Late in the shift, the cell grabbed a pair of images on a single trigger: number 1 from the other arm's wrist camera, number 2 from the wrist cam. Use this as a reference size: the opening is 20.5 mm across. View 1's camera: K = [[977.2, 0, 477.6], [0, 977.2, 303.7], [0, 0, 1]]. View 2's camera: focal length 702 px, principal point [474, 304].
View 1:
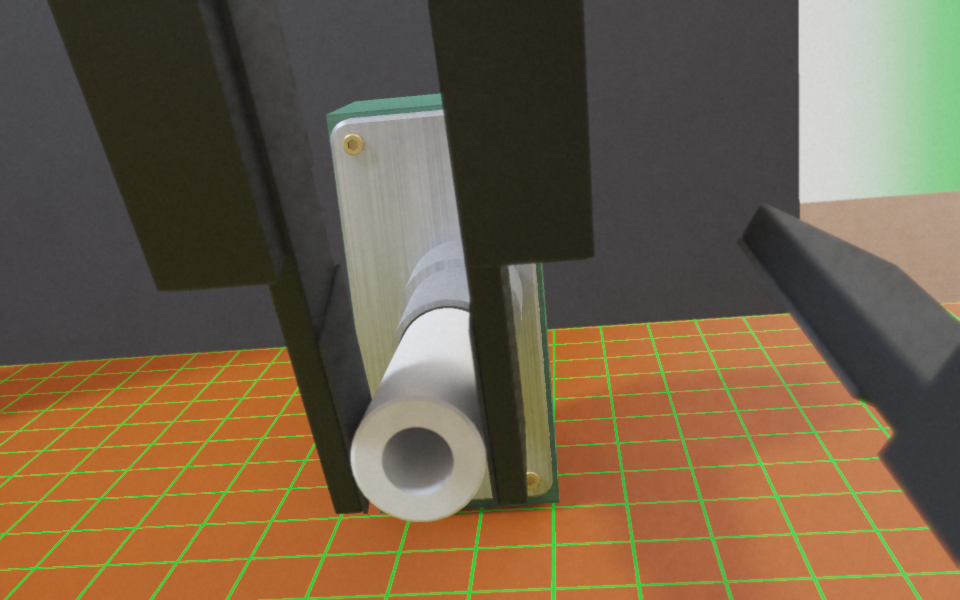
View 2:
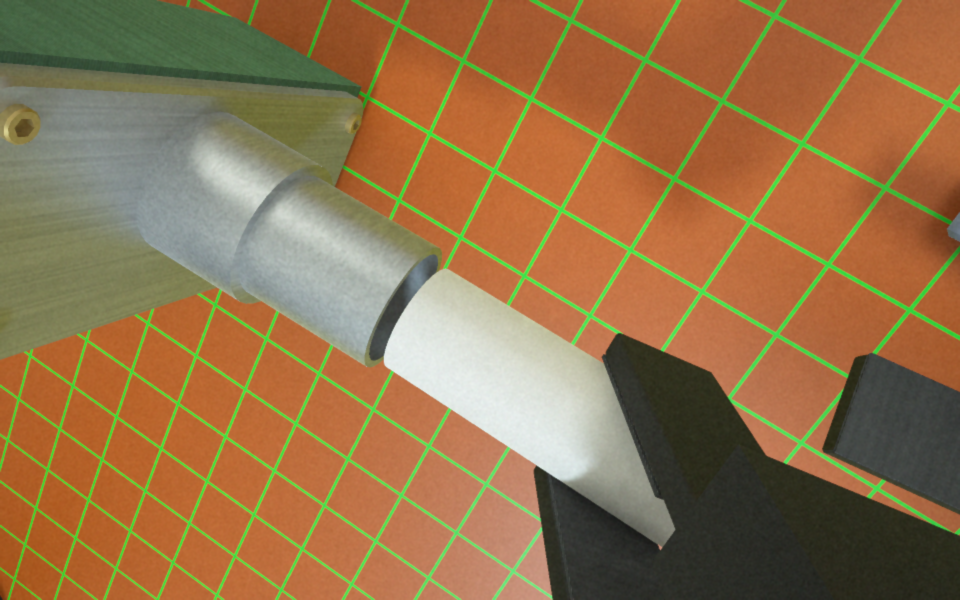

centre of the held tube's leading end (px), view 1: [449, 356]
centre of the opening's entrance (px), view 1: [450, 356]
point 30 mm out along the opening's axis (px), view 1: [435, 416]
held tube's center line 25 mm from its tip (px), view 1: [436, 399]
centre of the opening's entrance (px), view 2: [404, 307]
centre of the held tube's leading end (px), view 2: [418, 318]
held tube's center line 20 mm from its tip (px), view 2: [521, 383]
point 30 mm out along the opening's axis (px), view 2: [560, 401]
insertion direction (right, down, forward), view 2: [-0.85, -0.50, 0.16]
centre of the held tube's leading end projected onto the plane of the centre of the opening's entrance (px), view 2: [402, 308]
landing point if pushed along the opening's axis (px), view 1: [450, 351]
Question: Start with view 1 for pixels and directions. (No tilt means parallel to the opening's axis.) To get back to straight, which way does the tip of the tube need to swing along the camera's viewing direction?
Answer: Toward the camera
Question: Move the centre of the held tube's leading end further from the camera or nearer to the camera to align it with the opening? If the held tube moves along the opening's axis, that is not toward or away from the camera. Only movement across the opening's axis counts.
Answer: further
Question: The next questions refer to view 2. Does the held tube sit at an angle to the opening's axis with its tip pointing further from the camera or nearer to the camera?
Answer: further
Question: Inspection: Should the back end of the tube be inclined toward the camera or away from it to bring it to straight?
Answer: The back end should be inclined 3° away from the camera.
